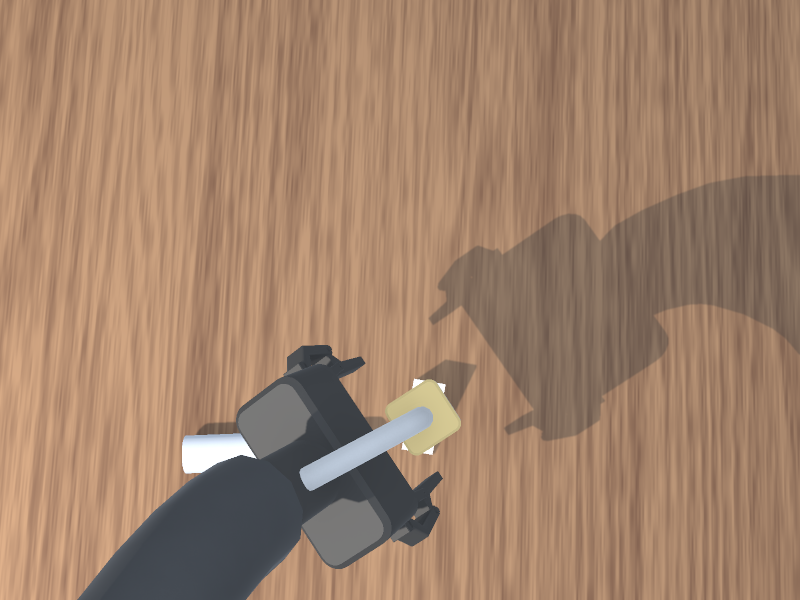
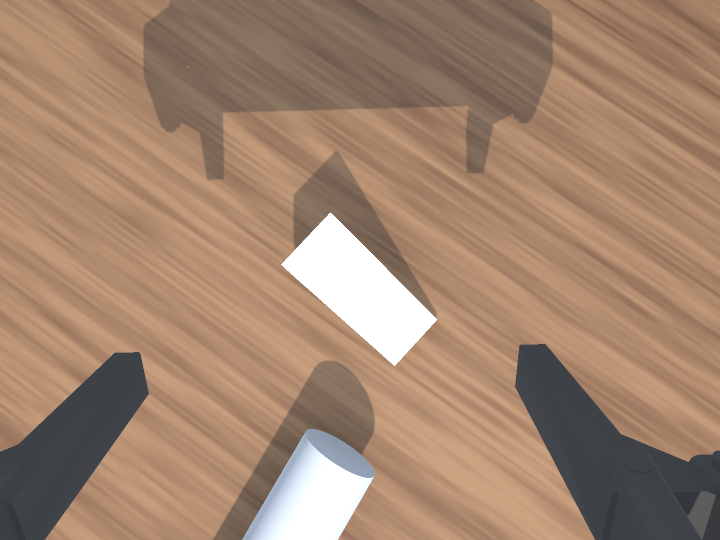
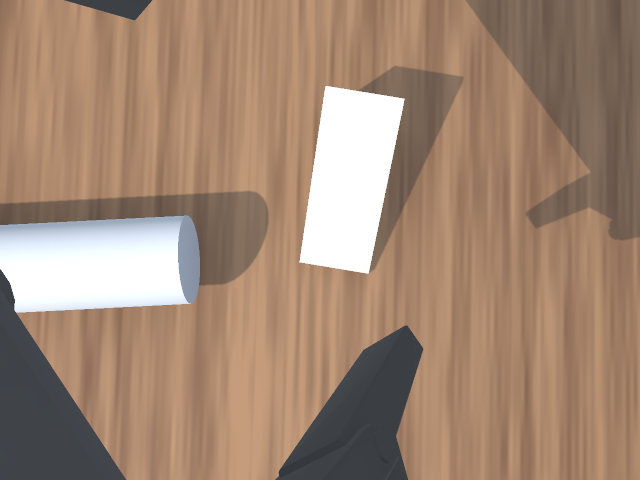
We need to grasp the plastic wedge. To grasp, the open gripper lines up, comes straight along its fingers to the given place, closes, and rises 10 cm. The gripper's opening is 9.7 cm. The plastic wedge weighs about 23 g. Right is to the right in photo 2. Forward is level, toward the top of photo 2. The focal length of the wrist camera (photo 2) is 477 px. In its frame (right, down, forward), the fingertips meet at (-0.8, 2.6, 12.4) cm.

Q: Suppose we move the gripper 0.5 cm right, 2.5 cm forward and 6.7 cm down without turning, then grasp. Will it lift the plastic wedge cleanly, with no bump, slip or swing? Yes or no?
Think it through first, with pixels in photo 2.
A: Open fingertips: (235, 287) and (475, 282)
Their height above the table: 0.8 cm
Way in: clear.
The fingers overlap it by 1.6 cm from their tips.
Width at the pads: 4.5 cm
Once gripped, the pads press on it about 5° from head-on.
Weight: about 23 g
Center of mass: (350, 280)
The pads can hold that.
Answer: Yes

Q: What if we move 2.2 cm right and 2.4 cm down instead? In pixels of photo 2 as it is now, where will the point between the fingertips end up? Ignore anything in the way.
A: (408, 360)

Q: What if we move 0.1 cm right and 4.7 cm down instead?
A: (342, 353)
